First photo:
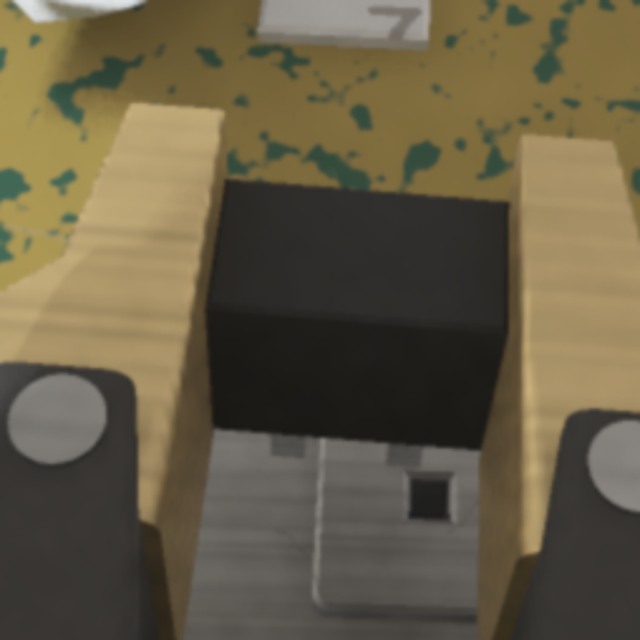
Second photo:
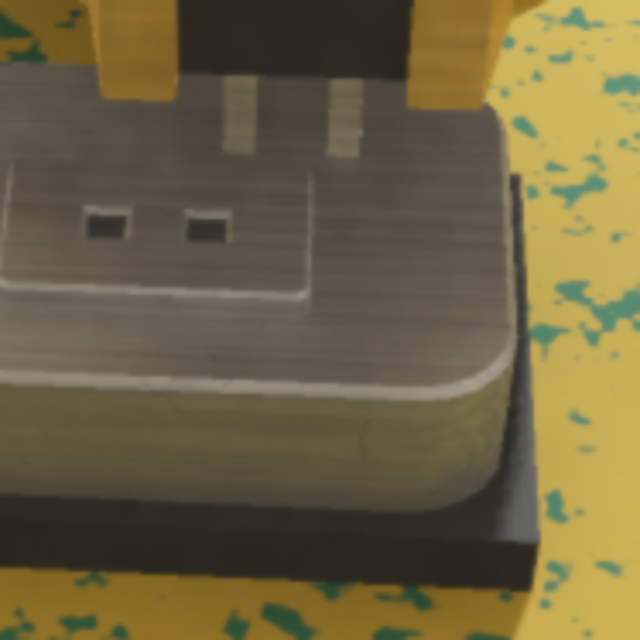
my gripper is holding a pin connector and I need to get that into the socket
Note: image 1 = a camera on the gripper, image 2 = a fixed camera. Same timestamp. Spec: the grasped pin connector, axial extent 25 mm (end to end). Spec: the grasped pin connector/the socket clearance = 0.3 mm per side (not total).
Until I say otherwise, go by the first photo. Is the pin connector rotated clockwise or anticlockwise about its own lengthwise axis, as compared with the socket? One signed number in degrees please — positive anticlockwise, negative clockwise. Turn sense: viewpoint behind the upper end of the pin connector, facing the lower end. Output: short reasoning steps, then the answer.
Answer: Across its lower end, its midline runs from (272, 439) to (420, 452)
Matched to the socket, that would run from (272, 442) to (420, 449)
So it's rolled about 2° clockwise
Answer: -2
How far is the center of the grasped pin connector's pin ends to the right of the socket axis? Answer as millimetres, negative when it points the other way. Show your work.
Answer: Lower end at (346, 445), socket at (483, 499)
Gap along the axis ≈ 8.2 mm
Pushed straight in, it lands at (346, 490)
Its miss has a component of 137.8 px to the left
Scale that way ≈ 13.48 px/mm
Offset = 137.8 / 13.48 = 10.2 mm
Answer: -10.2
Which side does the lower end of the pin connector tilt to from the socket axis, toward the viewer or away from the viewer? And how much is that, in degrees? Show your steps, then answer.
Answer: If it were straight, the pin connector would be seen about 23° from end-on
It's seen about 26° from end-on
Its upper end leans 26 - 23 = 3° away from the viewer, so its lower end points toward the viewer
Answer: 3° toward
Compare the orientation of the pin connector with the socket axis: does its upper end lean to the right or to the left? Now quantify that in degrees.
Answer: 2° right
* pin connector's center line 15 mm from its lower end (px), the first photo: (355, 338)
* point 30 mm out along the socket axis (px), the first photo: (522, 308)
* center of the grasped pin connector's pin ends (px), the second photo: (291, 145)
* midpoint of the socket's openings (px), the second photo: (156, 223)
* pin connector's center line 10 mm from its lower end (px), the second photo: (295, 38)
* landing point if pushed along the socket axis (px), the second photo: (285, 231)
